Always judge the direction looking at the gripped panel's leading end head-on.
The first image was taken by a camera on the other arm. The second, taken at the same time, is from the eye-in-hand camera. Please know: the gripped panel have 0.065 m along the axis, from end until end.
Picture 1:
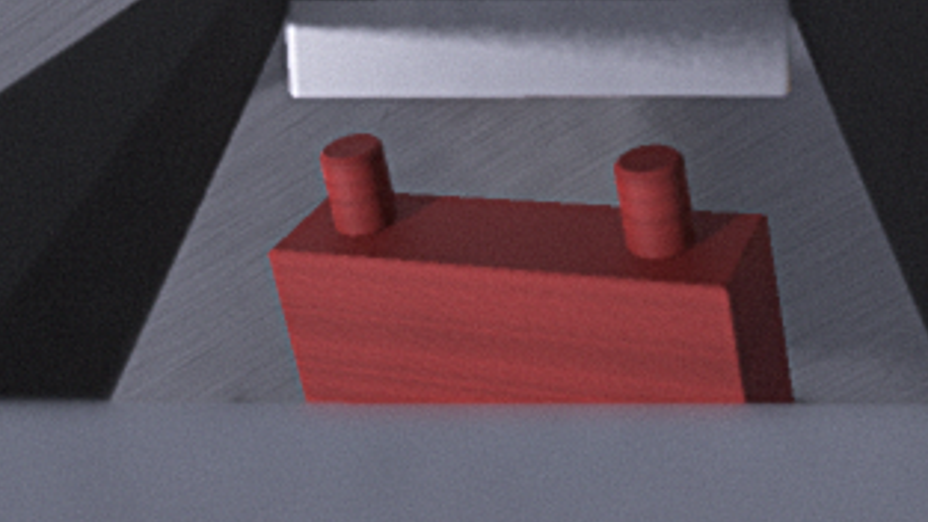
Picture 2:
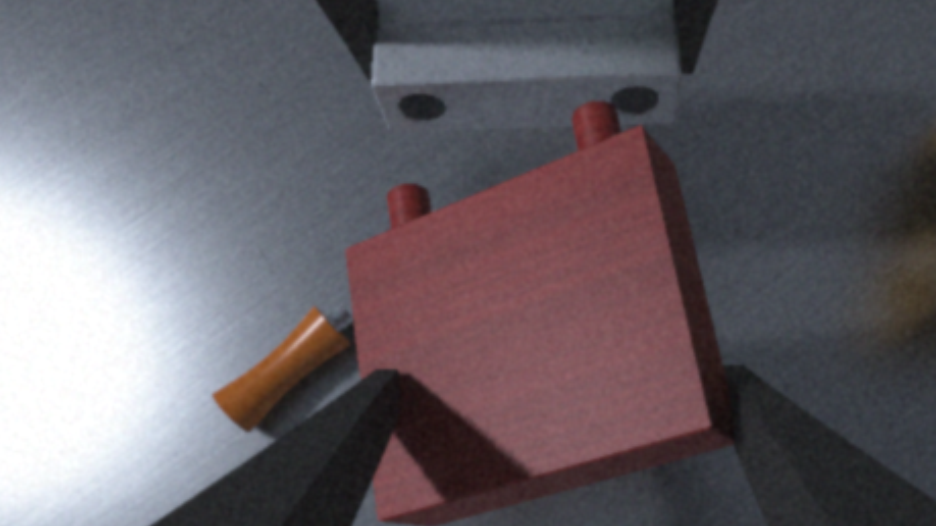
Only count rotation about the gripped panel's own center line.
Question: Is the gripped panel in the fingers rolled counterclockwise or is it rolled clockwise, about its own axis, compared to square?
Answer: clockwise
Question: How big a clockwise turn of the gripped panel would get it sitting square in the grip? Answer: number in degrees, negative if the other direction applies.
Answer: -26
